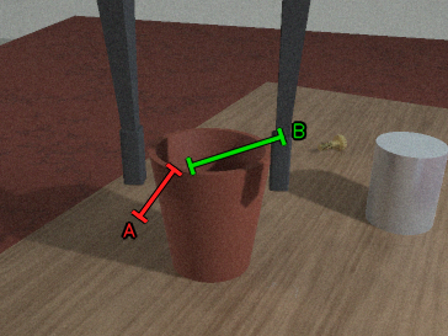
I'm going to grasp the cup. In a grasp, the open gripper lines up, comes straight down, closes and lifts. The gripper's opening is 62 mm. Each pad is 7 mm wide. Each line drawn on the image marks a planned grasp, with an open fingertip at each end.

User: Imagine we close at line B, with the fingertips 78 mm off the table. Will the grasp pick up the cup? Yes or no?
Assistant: No
